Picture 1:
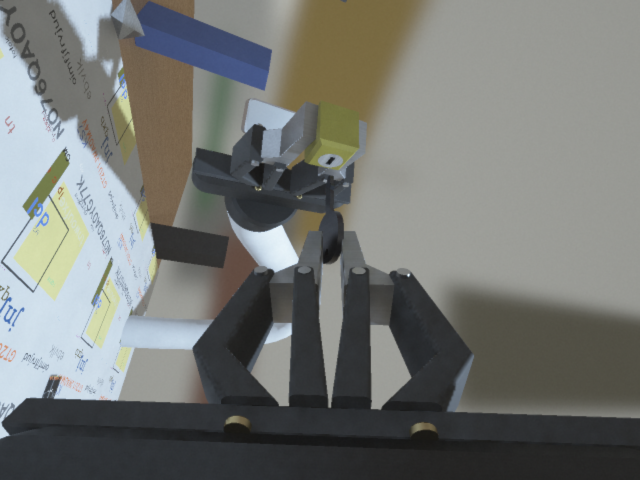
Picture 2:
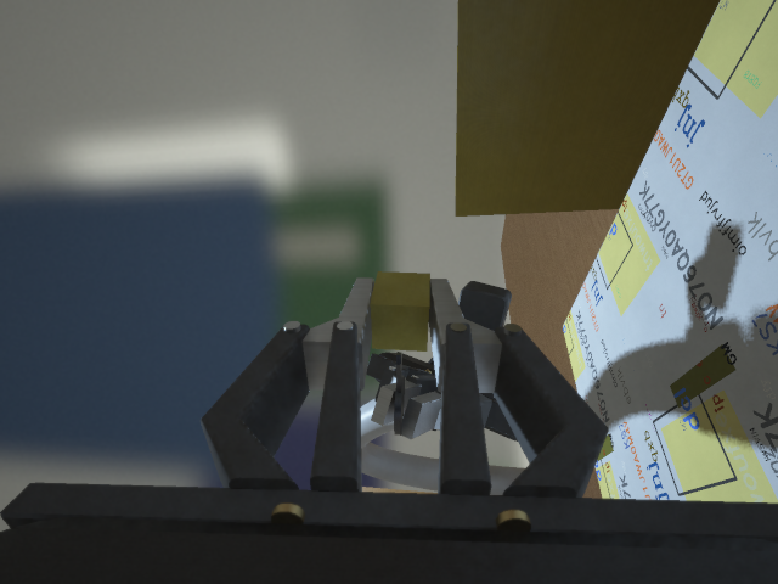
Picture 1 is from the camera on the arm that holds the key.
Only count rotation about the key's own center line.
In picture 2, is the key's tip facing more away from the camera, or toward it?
Toward

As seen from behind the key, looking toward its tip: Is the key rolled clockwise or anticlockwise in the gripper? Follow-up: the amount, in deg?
Clockwise, 23.9°

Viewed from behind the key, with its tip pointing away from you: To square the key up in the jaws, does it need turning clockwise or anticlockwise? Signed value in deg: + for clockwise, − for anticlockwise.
-23.9

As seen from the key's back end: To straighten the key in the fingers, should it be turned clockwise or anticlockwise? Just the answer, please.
Anticlockwise
